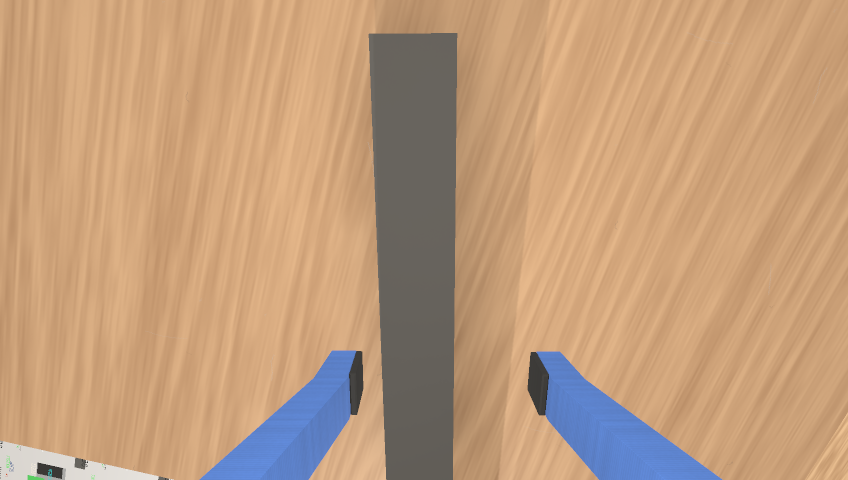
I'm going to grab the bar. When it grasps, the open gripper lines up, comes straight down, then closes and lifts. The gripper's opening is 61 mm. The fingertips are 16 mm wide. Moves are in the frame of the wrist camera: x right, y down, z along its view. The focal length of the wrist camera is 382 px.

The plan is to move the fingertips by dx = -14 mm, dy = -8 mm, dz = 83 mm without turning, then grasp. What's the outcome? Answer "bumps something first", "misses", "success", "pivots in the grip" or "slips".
success

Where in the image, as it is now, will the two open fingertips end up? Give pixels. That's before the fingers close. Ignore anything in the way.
(361, 307) and (465, 307)

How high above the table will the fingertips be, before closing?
10 mm
